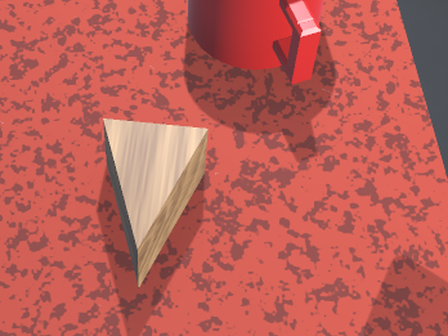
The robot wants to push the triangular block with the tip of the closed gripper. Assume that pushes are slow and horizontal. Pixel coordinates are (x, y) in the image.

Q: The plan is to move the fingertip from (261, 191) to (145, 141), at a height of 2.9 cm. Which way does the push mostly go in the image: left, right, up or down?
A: left

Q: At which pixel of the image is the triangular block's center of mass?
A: (149, 185)

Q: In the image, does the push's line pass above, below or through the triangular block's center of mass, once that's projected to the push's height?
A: Above it

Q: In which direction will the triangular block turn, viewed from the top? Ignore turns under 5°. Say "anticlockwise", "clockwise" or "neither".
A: anticlockwise
